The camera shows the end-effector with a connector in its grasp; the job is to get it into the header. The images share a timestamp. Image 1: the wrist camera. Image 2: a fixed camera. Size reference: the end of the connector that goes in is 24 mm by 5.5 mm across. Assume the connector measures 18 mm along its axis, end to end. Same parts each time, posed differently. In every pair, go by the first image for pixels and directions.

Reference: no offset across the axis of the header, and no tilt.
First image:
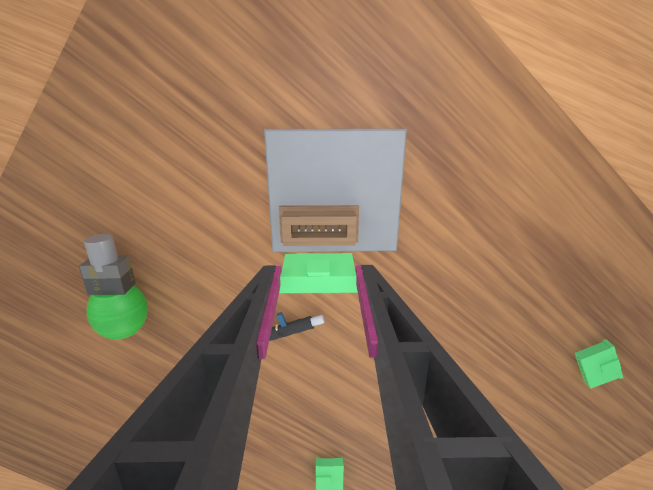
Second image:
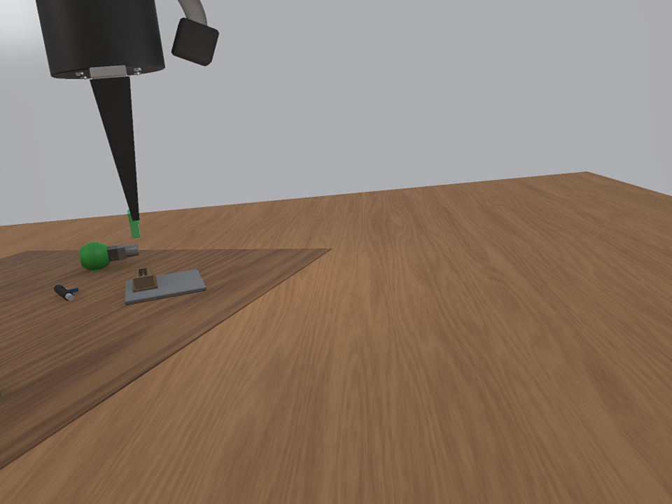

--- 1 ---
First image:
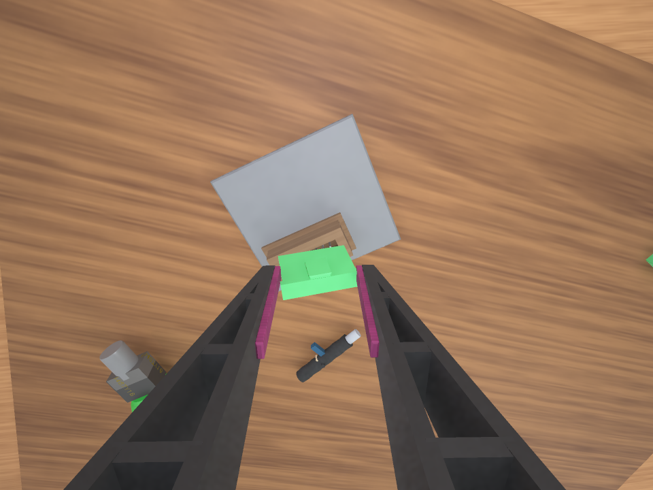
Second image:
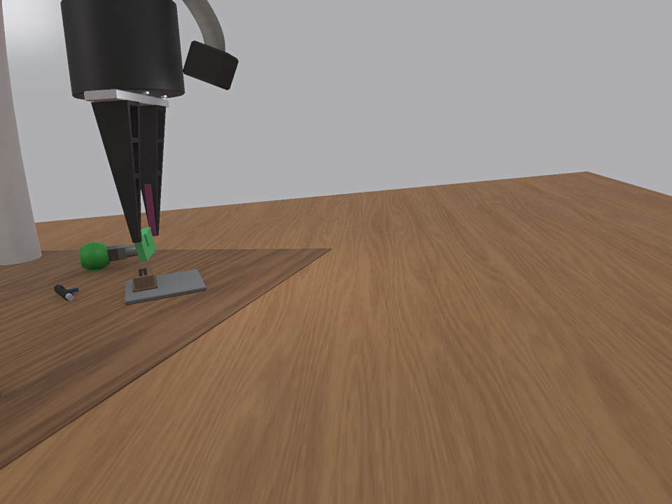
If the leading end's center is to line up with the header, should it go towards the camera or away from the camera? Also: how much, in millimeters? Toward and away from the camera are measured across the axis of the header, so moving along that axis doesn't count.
6.8 mm away

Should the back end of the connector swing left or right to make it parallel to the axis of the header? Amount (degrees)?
6.9° left

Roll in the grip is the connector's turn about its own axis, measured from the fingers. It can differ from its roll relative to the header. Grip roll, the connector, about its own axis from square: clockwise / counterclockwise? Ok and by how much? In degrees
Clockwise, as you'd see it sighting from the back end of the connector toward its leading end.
3.9° counterclockwise

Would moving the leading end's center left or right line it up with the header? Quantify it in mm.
0.7 mm left

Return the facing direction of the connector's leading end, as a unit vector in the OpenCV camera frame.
[-0.20, -0.49, 0.85]
